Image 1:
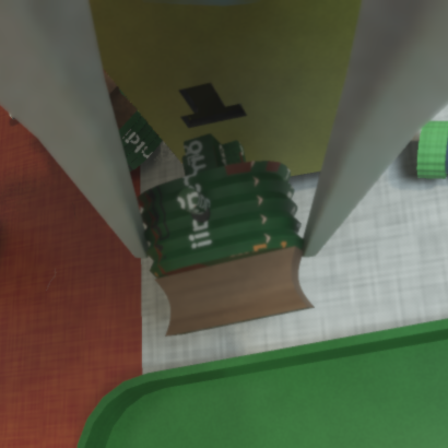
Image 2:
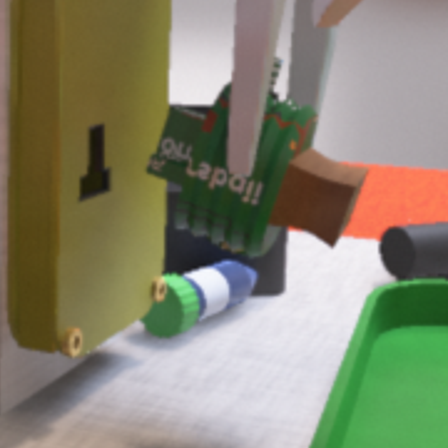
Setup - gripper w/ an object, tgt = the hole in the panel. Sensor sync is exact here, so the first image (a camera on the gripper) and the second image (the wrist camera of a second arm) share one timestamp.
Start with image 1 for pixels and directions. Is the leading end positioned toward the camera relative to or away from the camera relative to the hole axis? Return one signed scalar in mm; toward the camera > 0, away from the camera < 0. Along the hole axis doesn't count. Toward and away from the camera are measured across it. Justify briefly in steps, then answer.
Image 1: leading end at [205, 144], hole at [206, 105]
Image 2: leading end at [163, 137], hole at [96, 160]
Let g be the gap along the axis, d the offset away from image 1's camera, and s the offset to the right in image 1
s ≈ -0.1 mm
In image 1 it looks 8.3 mm out along the axis: 0.83 g + 0.56 d = 8.3
In image 2 it looks -6.1 mm across the axis (down is positive): 0.98 d + 0.19 s = -6.1
Solving: g = 14.2 mm, d = -6.2 mm
Answer: 6.2
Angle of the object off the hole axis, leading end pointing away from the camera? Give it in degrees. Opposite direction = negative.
-13
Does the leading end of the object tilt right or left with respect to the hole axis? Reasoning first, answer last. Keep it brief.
Leading end at [205, 144]
30 mm back along its center line: [232, 278]
If it were straight, that would be at [204, 273]
The difference has a component of 28.1 px right
At about 4.72 px/mm, that's 28.1 / 4.72 = 6.0 mm
Its tail end leans asin(6.0 / 30) = 12° that way, so its leading end points left
Answer: left
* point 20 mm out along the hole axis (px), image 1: [205, 182]
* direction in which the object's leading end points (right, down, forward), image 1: [-0.19, -0.98, 0.06]
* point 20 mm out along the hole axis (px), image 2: [185, 169]
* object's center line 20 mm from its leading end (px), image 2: [256, 171]
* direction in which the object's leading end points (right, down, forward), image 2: [-0.89, -0.33, 0.32]
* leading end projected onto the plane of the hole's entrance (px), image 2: [101, 132]
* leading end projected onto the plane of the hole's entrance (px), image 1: [206, 88]
